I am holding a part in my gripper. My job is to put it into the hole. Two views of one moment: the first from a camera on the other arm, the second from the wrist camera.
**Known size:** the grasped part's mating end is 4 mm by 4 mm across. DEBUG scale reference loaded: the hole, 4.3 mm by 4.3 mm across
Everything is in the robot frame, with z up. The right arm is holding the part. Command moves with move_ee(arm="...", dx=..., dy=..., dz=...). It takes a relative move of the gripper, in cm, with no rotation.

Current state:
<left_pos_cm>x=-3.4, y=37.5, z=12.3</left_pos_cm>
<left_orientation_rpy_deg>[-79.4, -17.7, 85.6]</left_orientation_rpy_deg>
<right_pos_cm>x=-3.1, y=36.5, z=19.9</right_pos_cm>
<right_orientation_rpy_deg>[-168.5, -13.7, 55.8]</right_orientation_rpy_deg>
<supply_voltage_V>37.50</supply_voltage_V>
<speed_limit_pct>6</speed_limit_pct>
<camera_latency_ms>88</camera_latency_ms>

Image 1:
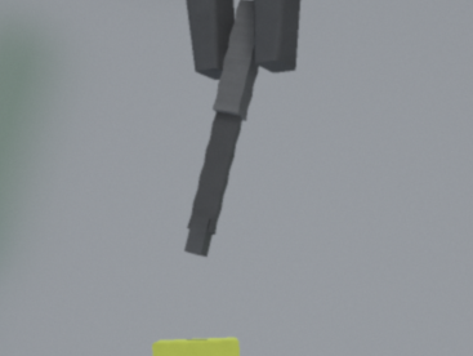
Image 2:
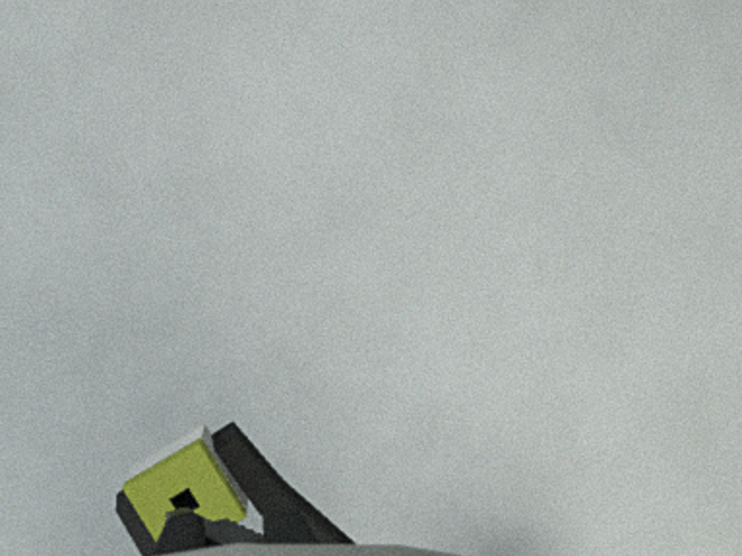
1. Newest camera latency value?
88 ms
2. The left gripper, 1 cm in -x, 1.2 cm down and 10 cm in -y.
move_ee(arm="left", dx=-1.0, dy=-10.0, dz=-1.2)
